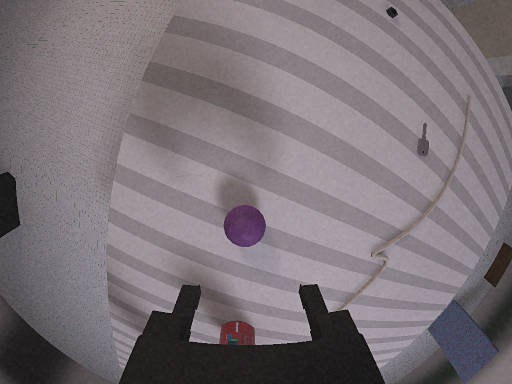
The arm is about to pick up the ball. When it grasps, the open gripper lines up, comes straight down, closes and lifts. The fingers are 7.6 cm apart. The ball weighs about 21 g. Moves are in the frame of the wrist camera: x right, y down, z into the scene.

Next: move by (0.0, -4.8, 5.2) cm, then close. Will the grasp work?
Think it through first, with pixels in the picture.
Open fingertips: (211, 219) and (289, 219)
Their height above the table: 1.8 cm
Way in: clear.
The fingers overlap it by 2.2 cm from their tips.
Width at the pads: 4.0 cm
Once gripped, the pads press on it about 10° from head-on.
Weight: about 21 g
Center of mass: (244, 226), 0.6 cm horizontally from the middle of where it's gripped
The pads can hold that.
Answer: Yes
